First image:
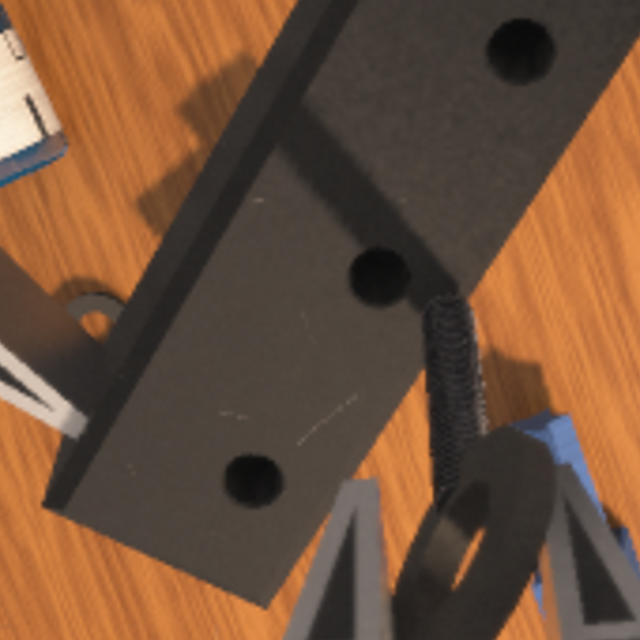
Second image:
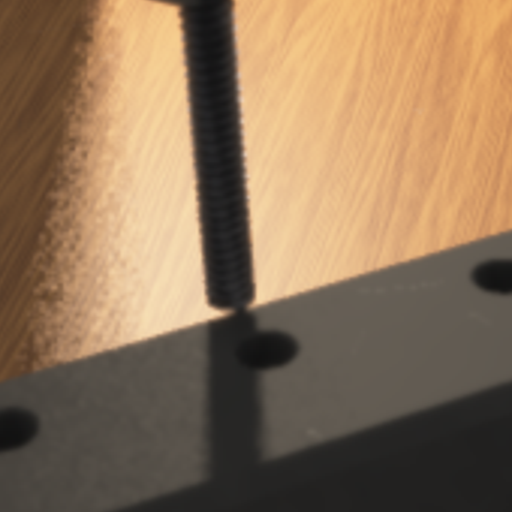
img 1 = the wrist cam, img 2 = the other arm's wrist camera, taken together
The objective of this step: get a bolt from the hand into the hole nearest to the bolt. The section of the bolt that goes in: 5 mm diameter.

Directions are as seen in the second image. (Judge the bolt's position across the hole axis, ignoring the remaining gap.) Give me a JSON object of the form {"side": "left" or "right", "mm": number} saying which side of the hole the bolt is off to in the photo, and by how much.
{"side": "left", "mm": 2.9}
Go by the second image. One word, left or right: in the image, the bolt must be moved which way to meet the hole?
right
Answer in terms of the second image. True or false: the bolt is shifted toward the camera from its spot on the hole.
False
